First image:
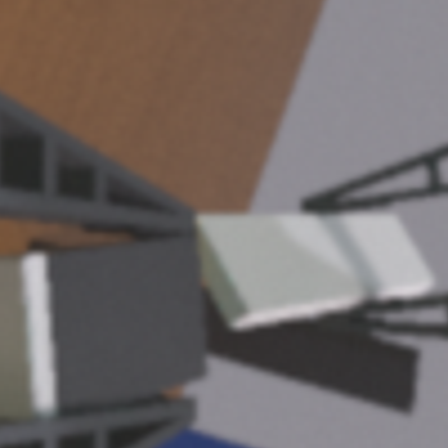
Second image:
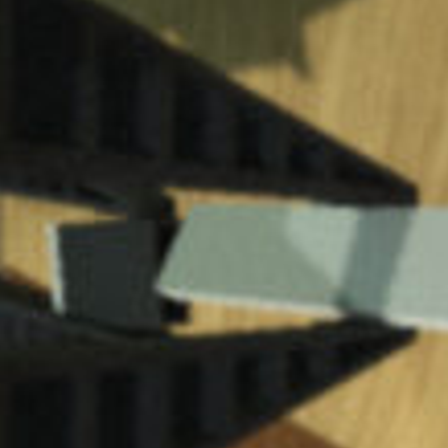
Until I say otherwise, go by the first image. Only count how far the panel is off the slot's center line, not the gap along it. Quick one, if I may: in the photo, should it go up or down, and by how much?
Down, 4 mm
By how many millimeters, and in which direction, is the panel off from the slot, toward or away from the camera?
3 mm toward the camera
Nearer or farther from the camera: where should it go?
farther
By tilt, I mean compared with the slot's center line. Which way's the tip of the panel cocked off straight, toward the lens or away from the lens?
Toward
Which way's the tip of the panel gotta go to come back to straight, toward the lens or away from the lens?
Away
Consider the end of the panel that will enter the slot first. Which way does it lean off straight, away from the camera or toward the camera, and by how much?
Toward the camera, 1.7°
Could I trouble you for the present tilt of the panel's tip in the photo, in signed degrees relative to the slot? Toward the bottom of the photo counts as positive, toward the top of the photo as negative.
-2.5°
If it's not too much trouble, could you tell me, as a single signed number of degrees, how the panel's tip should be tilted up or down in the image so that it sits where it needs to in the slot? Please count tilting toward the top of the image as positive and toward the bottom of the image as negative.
-2.5°
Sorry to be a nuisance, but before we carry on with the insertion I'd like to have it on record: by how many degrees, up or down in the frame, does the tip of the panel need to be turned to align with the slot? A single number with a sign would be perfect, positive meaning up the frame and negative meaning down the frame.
-2.5°
